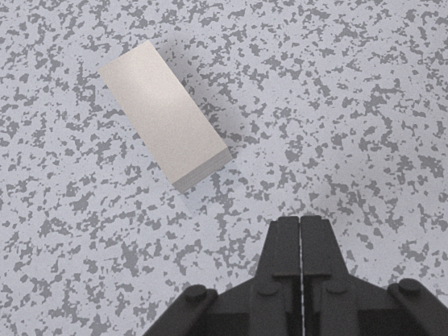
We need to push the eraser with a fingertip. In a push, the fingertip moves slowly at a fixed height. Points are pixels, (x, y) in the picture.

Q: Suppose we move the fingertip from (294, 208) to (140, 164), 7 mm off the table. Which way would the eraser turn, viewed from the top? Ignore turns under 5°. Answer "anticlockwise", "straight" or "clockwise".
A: clockwise

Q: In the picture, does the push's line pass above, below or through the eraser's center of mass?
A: Below it

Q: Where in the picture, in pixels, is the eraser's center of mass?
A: (164, 114)

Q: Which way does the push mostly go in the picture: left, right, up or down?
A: left
